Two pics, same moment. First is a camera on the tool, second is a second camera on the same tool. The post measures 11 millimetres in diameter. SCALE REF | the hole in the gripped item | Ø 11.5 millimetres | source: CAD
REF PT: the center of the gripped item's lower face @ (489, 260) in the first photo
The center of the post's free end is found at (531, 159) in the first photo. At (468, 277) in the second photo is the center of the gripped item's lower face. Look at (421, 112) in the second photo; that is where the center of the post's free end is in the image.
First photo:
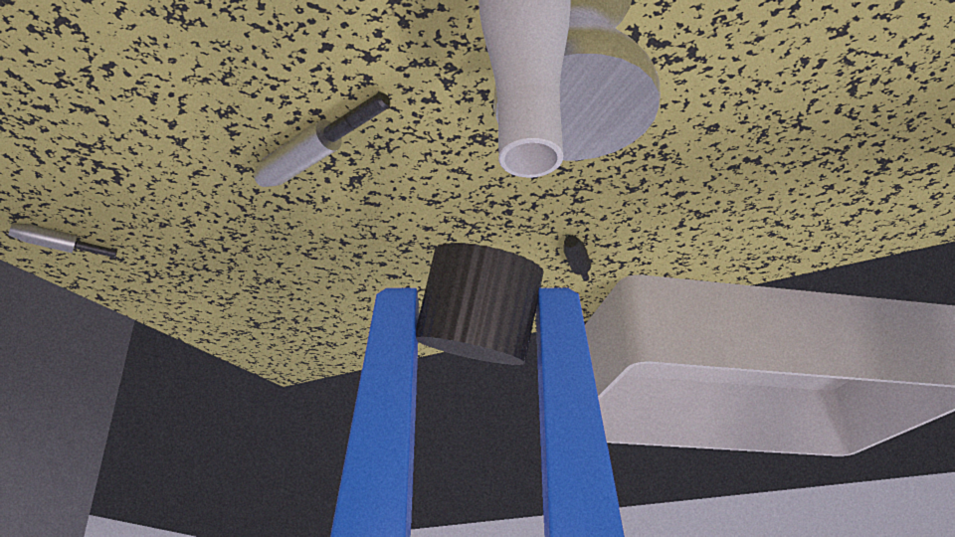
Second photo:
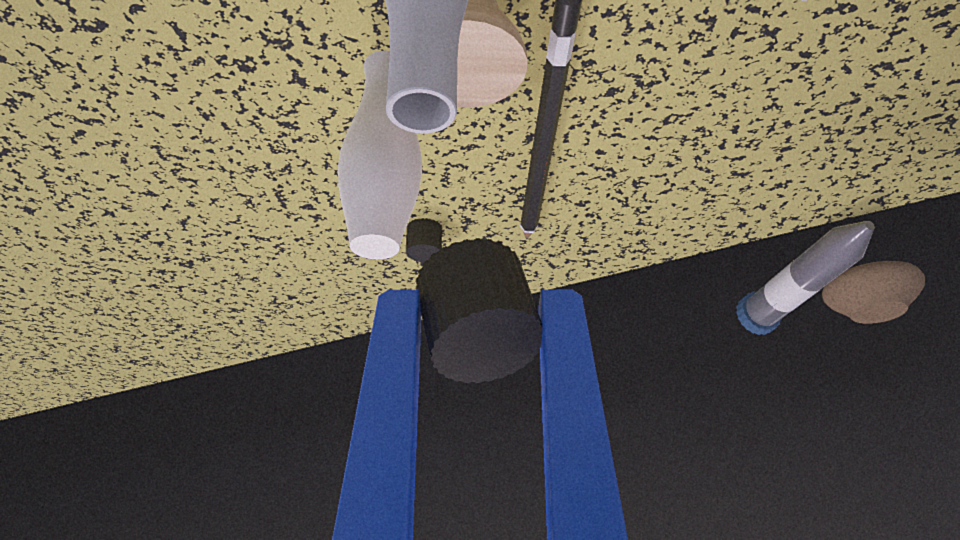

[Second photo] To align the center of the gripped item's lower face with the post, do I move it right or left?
Left
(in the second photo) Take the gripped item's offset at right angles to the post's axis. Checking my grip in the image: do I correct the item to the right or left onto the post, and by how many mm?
Left, 8 mm
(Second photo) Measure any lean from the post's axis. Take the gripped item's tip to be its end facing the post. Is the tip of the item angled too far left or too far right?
Too far left
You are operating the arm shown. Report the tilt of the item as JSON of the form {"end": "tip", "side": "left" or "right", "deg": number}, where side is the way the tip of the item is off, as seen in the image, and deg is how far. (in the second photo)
{"end": "tip", "side": "left", "deg": 11}
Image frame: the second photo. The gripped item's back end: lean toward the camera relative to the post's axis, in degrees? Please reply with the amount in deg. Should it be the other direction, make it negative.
16
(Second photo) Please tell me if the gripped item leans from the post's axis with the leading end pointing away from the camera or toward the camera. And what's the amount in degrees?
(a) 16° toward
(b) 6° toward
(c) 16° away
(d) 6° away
c
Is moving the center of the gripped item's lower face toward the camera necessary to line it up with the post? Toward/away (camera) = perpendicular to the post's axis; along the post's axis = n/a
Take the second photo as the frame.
Yes
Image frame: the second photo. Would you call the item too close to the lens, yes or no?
No
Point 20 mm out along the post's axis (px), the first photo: (535, 261)
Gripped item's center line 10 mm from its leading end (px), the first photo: (474, 327)
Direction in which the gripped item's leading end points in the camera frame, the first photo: [0.21, -0.95, 0.23]
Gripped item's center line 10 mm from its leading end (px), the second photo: (483, 328)
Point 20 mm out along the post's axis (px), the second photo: (416, 221)
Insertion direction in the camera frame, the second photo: [0.00, -0.88, 0.47]
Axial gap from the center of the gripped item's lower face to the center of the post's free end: 25 mm
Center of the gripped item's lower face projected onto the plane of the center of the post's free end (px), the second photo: (469, 145)
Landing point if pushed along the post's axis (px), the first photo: (488, 127)
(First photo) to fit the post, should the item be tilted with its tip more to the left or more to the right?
left
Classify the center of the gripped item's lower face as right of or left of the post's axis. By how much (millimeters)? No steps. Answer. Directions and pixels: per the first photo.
7 mm left
